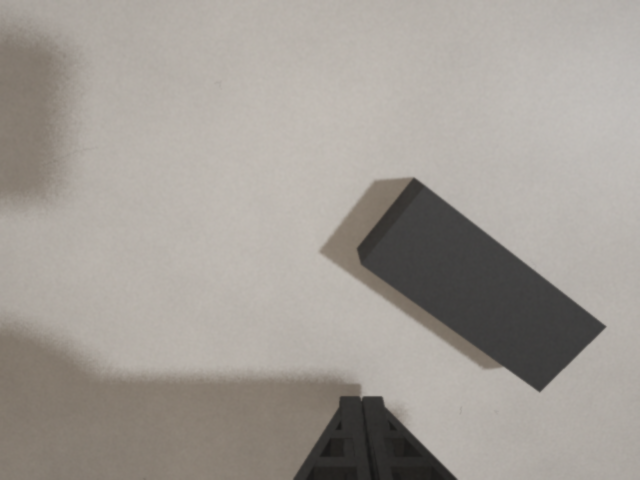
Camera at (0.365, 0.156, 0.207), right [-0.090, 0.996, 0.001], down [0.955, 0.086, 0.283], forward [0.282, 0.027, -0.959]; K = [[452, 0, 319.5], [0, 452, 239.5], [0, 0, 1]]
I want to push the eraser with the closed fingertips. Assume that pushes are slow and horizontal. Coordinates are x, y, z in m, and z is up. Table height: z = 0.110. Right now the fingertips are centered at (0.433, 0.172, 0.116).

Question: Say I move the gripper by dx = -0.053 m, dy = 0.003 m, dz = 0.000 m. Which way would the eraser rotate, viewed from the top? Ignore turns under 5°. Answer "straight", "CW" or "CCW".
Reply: CW
